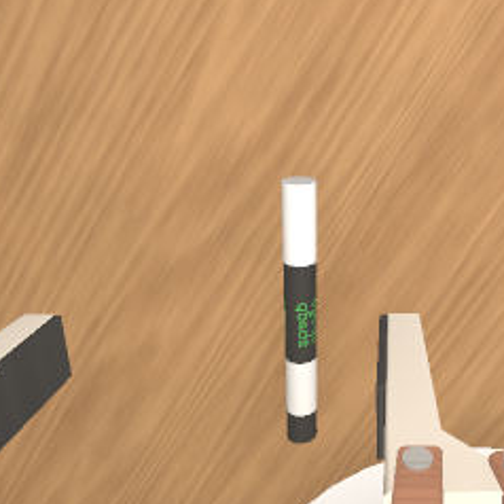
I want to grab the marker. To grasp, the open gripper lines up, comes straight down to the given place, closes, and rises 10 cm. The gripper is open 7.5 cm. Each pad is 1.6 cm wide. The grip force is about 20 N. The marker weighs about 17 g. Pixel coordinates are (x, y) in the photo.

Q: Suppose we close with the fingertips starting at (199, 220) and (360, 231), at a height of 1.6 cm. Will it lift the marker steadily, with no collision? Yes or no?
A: No
